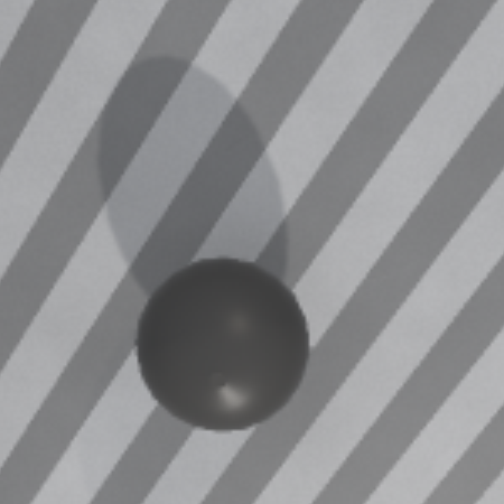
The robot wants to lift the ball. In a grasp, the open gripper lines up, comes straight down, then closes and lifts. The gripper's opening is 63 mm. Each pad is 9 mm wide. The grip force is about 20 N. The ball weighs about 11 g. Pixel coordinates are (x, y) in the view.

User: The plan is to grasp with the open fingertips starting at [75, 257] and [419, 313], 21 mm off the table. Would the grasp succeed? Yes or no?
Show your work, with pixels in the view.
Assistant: Way in: clear.
The fingers overlap it by 8 mm from their tips.
They meet a corner or a slope.
That's too steep for friction to hold.
Answer: No
